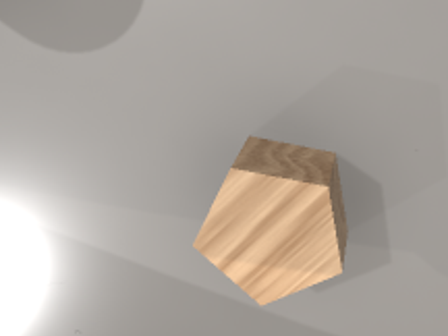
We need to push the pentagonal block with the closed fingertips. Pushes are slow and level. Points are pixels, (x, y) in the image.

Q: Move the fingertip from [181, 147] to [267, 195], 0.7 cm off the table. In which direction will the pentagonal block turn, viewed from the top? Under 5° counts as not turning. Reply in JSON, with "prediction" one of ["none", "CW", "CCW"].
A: {"prediction": "none"}
